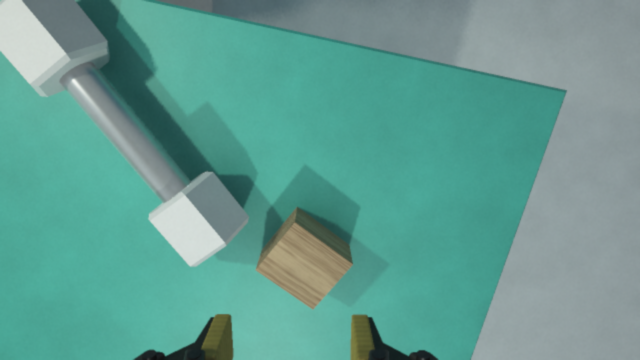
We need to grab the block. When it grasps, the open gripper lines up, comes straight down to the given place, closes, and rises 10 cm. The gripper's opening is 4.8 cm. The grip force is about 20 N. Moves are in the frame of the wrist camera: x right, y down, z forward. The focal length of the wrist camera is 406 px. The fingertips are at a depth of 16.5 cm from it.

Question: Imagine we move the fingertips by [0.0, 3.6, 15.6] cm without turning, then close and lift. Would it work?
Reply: No.

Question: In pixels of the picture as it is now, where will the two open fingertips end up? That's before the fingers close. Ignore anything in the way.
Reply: [274, 305] and [335, 305]

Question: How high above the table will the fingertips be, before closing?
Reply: 1.6 cm
